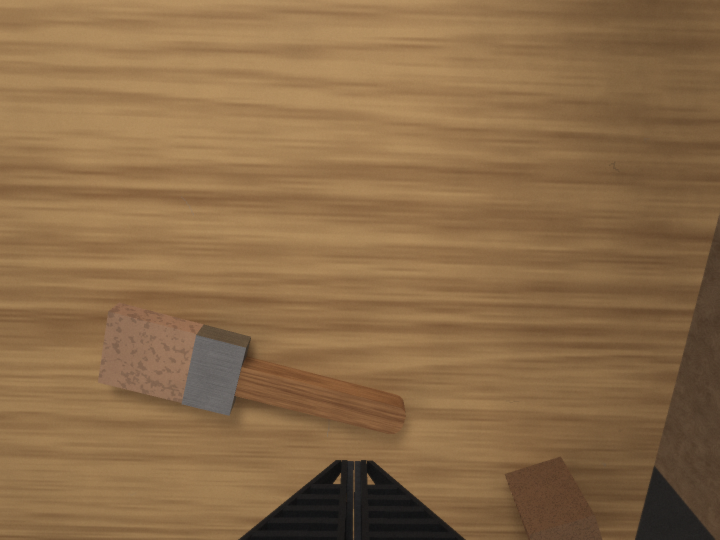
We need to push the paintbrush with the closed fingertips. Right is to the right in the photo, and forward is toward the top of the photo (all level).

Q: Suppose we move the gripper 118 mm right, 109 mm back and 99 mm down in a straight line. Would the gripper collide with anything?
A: Yes
